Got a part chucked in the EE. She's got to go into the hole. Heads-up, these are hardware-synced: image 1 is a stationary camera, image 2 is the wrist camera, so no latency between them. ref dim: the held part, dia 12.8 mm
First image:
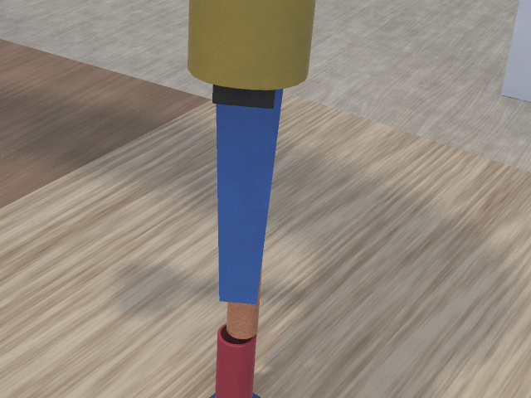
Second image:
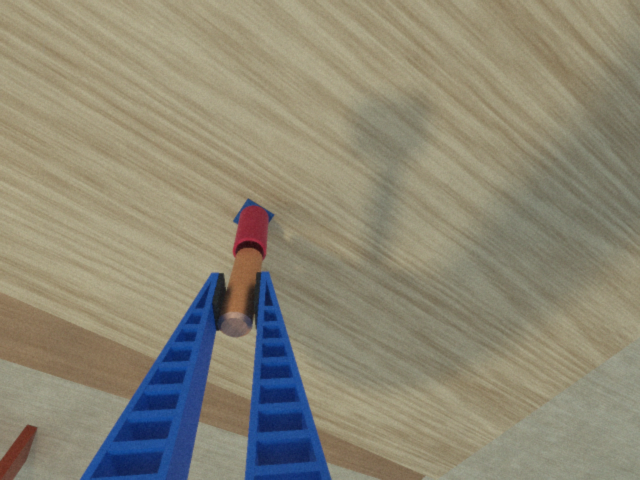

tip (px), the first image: [242, 331]
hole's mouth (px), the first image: [237, 333]
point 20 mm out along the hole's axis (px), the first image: [239, 293]
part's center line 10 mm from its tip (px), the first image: [243, 312]
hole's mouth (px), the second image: [249, 252]
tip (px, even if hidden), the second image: [249, 257]
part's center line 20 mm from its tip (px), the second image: [244, 282]
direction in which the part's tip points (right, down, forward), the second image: [-0.05, -0.50, 0.86]
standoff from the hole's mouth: 1.3 mm
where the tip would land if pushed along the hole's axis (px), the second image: [249, 255]
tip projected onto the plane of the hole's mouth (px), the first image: [241, 333]
